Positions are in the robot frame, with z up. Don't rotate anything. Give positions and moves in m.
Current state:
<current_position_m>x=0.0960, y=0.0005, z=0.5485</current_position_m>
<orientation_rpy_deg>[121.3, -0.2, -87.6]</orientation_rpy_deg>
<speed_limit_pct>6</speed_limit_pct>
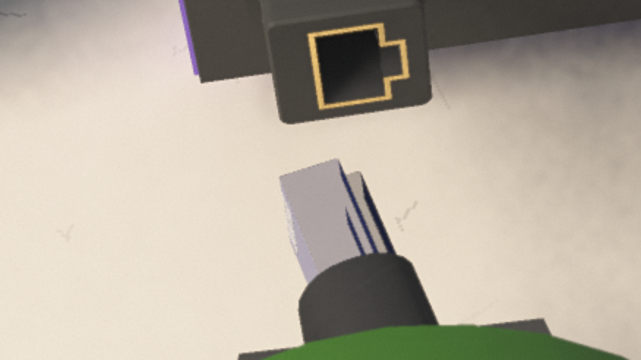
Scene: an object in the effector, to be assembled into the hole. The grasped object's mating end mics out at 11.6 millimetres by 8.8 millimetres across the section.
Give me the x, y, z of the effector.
x=0.0960, y=0.0005, z=0.5485
